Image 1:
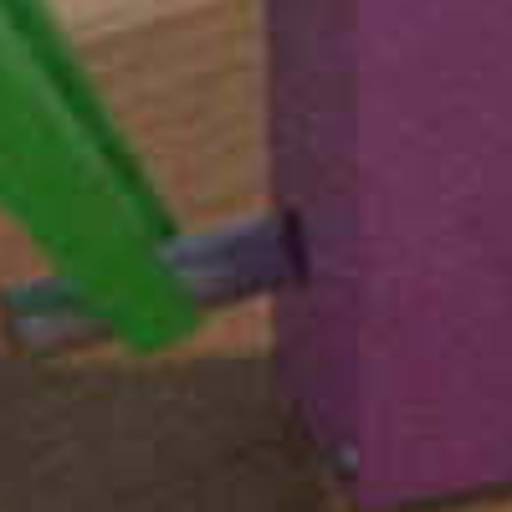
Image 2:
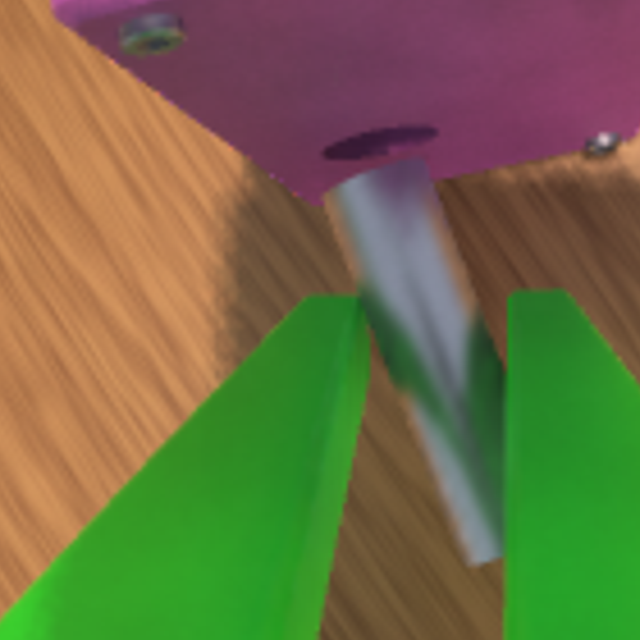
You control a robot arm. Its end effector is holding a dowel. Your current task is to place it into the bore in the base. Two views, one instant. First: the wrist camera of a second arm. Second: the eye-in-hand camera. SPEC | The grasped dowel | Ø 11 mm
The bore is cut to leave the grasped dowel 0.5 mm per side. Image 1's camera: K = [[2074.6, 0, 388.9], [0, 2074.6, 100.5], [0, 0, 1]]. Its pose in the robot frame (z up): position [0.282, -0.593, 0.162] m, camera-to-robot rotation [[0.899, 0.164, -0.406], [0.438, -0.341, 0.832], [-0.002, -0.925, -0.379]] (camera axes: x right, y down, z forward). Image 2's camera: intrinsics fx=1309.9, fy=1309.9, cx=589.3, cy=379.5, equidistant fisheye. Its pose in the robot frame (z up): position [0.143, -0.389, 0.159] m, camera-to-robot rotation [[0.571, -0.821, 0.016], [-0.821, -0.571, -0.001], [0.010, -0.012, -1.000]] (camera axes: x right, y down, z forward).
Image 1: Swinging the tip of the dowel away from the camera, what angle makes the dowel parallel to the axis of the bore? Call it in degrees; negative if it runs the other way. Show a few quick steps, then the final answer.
If it were straight, the dowel would be seen about 75° from end-on
It's seen about 68° from end-on
Its rear end leans 75 - 68 = 7° toward the camera, so its tip points away from the camera
Final answer: -7
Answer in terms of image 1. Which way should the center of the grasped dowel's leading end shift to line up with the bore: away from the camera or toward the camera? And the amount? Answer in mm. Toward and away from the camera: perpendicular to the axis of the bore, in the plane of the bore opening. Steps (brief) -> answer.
Image 1: tip at (270, 252), bore at (295, 246)
Image 2: tip at (373, 179), bore at (380, 143)
Let g be the gap along the axis, d the offset away from image 1's camera, and s the offset downward in image 1
s ≈ 0.2 mm
In image 1 it looks 3.6 mm out along the axis: 0.96 g + 0.27 d = 3.6
In image 2 it looks -1.4 mm across the axis (right is positive): -0.83 d + 0.55 s = -1.4
Solving: g = 3.2 mm, d = 1.8 mm
Final answer: toward, 1.8 mm
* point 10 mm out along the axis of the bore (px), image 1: (228, 257)
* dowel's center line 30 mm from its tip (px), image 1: (75, 309)
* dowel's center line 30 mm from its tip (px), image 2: (480, 457)
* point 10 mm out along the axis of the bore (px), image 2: (399, 239)
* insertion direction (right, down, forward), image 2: [-0.21, -0.98, 0.01]
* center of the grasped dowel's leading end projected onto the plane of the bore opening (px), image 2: (367, 148)
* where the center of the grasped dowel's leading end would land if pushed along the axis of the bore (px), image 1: (292, 248)
